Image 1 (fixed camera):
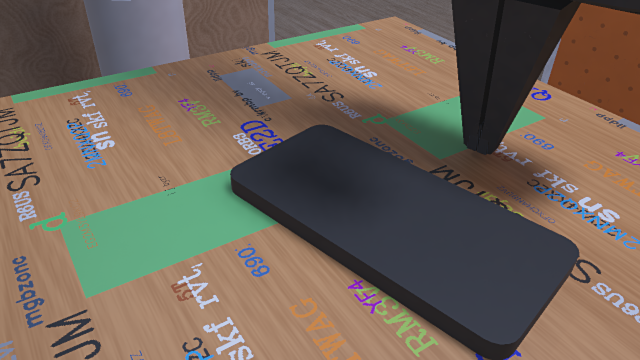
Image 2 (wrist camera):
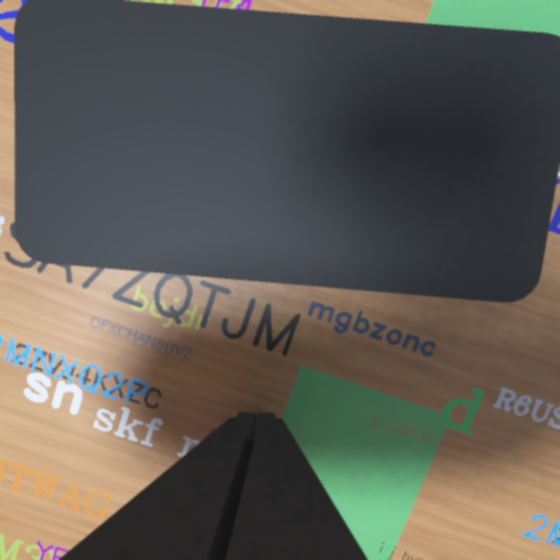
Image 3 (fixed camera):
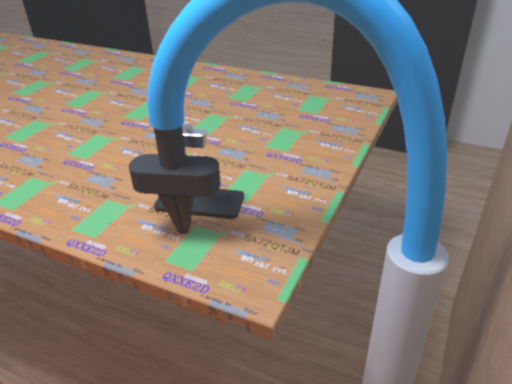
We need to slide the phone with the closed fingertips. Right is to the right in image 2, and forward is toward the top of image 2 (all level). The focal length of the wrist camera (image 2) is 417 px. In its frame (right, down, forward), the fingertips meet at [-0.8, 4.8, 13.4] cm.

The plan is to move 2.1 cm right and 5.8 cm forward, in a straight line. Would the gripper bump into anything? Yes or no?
Yes

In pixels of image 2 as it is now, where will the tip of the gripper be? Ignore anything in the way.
[325, 248]

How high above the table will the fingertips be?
0.4 cm

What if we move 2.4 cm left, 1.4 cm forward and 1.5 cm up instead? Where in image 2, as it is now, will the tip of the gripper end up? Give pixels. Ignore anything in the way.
[167, 408]

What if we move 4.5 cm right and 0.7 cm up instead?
[401, 443]

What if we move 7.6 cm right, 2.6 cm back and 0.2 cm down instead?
[486, 502]
